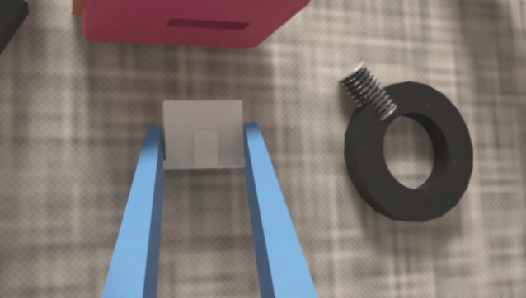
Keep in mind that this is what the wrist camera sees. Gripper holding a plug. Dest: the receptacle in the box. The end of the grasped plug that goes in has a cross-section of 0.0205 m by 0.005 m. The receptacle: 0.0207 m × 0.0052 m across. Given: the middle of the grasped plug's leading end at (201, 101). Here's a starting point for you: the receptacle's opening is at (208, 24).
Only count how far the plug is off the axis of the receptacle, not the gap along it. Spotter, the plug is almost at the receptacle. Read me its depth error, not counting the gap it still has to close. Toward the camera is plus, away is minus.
-8.3 mm
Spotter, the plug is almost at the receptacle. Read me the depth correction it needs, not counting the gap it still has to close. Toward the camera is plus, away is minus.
+8.3 mm
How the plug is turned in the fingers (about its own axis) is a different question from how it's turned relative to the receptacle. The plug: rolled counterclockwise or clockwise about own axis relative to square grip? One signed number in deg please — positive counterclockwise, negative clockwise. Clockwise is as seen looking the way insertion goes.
-9
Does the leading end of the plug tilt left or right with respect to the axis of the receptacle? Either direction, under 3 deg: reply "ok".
ok
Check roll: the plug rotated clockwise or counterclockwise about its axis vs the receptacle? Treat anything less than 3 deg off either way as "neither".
Counterclockwise
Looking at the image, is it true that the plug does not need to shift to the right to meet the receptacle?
No
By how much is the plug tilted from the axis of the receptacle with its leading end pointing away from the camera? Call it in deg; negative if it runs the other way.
-1
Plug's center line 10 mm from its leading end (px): (203, 139)
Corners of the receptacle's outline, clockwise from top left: (170, 18), (250, 23), (242, 30), (165, 26)
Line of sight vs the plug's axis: 79 deg
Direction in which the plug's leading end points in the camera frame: [-0.03, -1.00, 0.07]
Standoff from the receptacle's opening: 17.8 mm
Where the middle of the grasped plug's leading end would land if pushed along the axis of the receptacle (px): (198, 36)
